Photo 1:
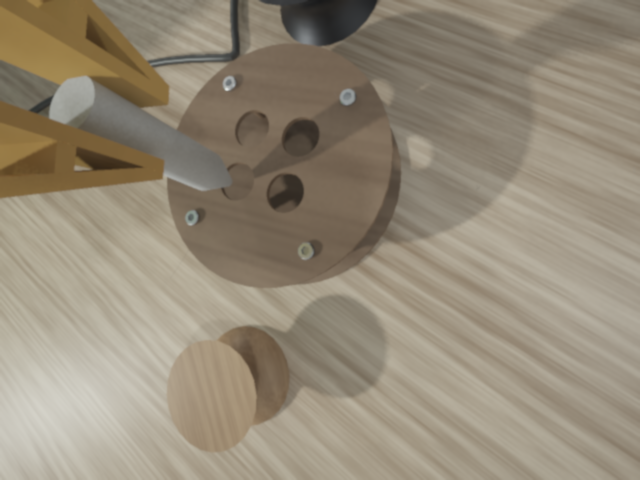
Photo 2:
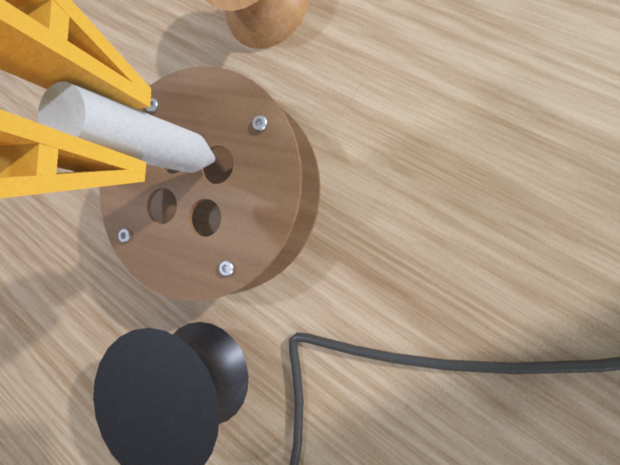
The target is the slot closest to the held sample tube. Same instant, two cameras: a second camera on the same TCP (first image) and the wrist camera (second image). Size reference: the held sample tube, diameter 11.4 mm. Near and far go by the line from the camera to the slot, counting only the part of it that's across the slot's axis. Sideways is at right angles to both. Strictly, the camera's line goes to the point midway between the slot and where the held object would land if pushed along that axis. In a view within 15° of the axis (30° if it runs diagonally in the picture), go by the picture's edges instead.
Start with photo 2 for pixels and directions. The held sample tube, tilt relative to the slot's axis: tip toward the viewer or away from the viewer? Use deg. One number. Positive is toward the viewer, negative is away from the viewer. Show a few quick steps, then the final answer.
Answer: Tip at (211, 158)
30 mm back along its center line: (136, 136)
If it were straight, that would be at (135, 129)
The difference has a component of 3.4 px toward the viewer
At about 3.45 px/mm, that's 3.4 / 3.45 = 1.0 mm
Its back end leans asin(1.0 / 30) = 2° that way, so its tip points away from the viewer
=> -2
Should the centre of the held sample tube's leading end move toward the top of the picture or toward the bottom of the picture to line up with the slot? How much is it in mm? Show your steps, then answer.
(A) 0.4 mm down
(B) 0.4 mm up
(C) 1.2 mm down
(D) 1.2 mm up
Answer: Tip at (211, 158), slot at (216, 164)
Gap along the axis ≈ 3.8 mm
Pushed straight in, it lands at (217, 161)
Its miss has a component of 3.7 px toward the top of the picture
Scale that way ≈ 3.08 px/mm
Offset = 3.7 / 3.08 = 1.2 mm
=> C
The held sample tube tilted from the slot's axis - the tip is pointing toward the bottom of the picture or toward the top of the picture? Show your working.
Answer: Tip at (211, 158)
30 mm back along its center line: (136, 136)
If it were straight, that would be at (135, 129)
The difference has a component of 6.6 px toward the bottom of the picture
At about 4.38 px/mm, that's 6.6 / 4.38 = 1.5 mm
Its back end leans asin(1.5 / 30) = 3° that way, so its tip points toward the top of the picture
=> Up
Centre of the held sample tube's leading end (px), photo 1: (228, 181)
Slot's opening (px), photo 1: (237, 181)
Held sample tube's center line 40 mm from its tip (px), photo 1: (109, 122)
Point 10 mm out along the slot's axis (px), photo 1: (217, 173)
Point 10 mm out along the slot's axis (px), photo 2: (197, 157)
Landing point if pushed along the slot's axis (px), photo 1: (235, 184)
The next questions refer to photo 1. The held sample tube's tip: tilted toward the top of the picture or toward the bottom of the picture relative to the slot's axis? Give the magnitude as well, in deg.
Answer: Down, 3 degrees
